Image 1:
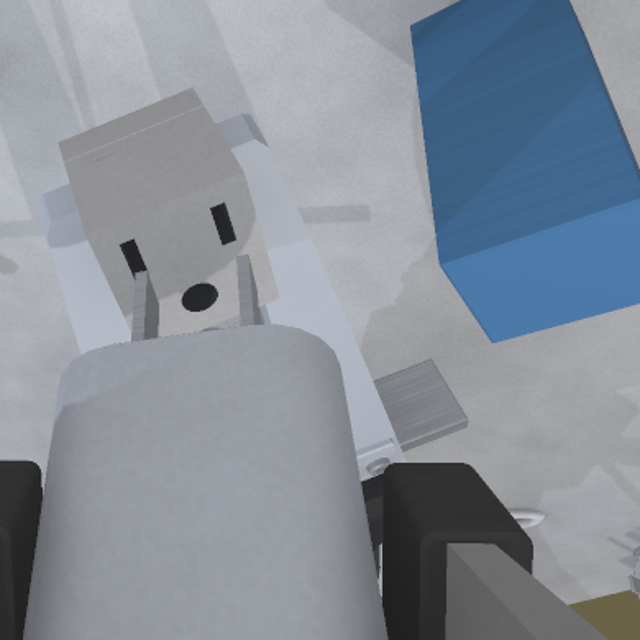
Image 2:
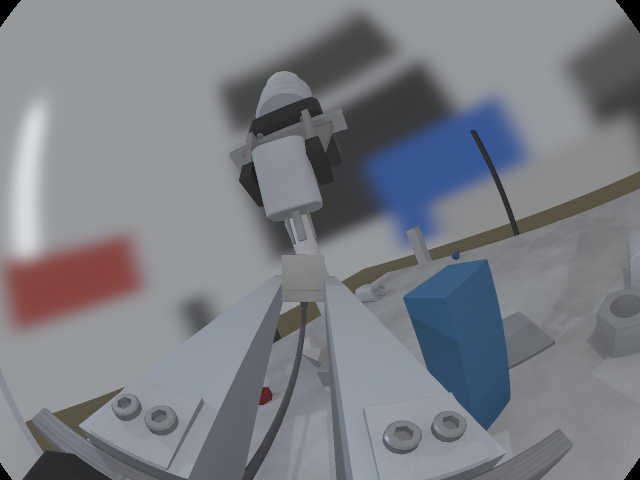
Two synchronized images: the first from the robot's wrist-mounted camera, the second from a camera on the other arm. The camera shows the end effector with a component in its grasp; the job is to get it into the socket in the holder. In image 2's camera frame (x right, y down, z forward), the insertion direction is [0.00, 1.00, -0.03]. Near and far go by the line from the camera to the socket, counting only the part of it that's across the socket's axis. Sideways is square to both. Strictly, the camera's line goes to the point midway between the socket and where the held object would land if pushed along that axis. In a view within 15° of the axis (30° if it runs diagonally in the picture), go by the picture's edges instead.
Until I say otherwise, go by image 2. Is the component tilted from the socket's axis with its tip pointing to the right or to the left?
Right
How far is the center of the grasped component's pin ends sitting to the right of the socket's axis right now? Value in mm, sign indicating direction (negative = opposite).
-0.1
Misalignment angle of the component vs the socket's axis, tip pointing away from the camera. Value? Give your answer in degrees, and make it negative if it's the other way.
-1
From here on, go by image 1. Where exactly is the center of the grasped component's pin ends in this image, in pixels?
[205, 306]
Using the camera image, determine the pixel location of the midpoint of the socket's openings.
[188, 268]
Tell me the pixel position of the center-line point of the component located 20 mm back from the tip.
[207, 436]
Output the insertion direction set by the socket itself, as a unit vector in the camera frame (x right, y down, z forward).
[-0.20, -0.60, 0.77]
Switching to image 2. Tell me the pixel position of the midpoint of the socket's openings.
[304, 254]
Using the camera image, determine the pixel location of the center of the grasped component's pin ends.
[304, 241]
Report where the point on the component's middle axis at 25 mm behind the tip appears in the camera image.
[292, 198]
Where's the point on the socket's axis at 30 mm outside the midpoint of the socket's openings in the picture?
[304, 201]
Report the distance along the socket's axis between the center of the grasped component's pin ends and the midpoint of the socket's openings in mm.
7.7 mm
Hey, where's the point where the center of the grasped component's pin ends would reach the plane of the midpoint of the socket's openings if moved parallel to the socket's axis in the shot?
[304, 254]
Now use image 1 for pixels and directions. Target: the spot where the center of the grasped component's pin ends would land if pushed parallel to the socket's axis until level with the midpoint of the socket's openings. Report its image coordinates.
[189, 270]
